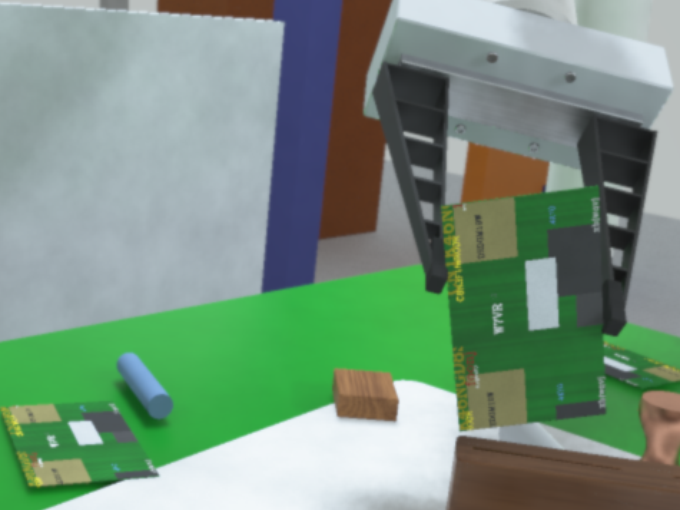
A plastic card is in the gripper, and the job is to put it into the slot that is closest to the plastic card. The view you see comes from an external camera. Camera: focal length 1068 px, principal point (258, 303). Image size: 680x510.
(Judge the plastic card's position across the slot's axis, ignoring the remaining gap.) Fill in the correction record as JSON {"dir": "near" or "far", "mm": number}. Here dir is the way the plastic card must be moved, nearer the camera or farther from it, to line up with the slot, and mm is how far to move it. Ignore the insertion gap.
{"dir": "far", "mm": 8}
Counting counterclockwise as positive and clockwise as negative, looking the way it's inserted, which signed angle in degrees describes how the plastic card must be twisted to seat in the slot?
-10.0°
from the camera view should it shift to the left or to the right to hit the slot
to the right
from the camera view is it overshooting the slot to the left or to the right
to the left
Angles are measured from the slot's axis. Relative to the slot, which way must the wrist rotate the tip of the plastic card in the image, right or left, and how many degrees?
Left, 10.9 degrees
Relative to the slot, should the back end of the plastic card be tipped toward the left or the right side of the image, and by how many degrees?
Toward the right side, 10.9 degrees
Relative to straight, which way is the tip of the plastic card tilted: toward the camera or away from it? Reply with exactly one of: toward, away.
away
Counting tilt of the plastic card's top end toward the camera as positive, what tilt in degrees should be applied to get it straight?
-6.0°
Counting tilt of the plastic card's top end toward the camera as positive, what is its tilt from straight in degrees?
6.0°
